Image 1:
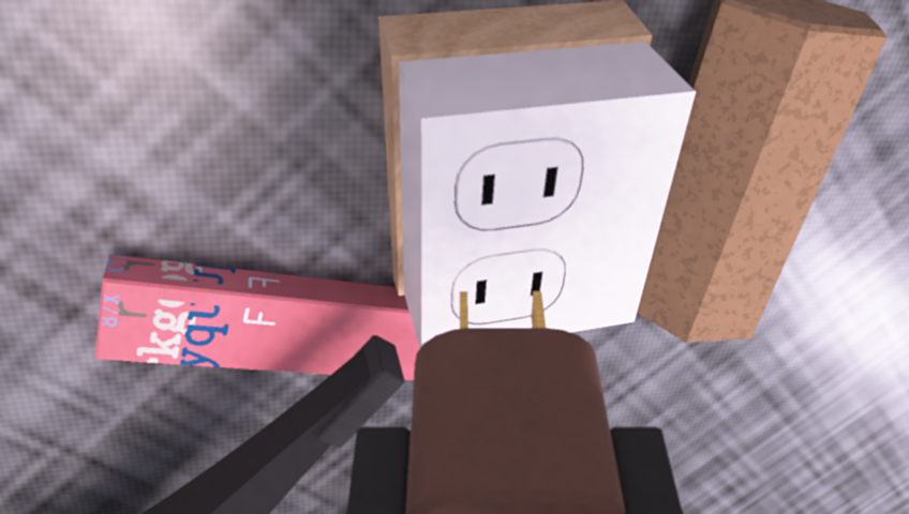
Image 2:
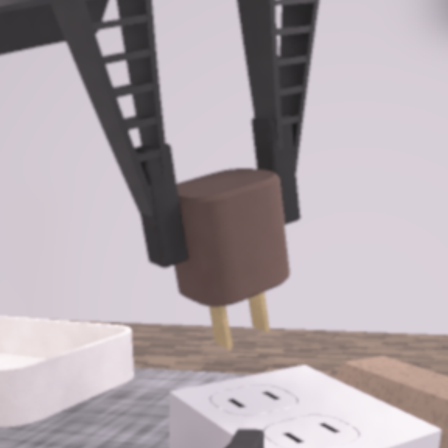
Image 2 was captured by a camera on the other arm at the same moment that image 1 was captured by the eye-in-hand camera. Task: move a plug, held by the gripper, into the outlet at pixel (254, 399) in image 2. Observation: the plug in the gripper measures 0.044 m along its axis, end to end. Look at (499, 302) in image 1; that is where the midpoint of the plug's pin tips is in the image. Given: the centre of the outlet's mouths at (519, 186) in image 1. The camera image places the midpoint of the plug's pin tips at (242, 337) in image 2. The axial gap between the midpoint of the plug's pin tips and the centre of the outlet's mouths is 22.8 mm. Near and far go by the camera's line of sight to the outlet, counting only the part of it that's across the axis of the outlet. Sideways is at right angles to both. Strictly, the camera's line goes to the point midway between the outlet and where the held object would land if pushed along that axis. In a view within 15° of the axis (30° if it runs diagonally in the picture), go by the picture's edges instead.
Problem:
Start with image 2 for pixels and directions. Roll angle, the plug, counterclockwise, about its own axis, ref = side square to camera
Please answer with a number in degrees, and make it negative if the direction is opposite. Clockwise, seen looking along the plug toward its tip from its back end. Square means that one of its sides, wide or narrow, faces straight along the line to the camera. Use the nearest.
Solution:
32.1
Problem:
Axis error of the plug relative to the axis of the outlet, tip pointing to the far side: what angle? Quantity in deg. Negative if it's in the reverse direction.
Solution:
8.9
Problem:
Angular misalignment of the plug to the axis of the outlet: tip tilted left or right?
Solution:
Right
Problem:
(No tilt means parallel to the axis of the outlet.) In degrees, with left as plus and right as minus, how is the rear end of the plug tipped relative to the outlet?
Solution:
+10.7°
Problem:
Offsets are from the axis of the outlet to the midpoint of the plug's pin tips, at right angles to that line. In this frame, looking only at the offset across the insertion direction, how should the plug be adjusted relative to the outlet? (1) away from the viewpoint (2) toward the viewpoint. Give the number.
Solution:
1
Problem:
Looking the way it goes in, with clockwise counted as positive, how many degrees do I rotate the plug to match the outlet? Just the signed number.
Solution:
+1.9
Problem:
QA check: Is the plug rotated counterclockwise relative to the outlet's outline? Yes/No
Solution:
Yes
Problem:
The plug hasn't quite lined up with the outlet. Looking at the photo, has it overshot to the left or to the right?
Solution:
It has overshot to the left.
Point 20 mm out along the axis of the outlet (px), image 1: (554, 251)
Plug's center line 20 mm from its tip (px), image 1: (505, 395)
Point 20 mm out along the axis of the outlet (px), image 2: (257, 335)
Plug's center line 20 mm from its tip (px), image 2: (232, 269)
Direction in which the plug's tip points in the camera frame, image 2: [0.07, 0.89, 0.44]
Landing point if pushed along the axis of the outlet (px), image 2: (239, 414)
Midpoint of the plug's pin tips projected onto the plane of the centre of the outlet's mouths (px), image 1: (467, 222)
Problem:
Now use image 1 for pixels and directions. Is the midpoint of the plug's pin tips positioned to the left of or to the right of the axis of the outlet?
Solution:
Left
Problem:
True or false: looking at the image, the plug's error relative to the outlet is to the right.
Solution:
False
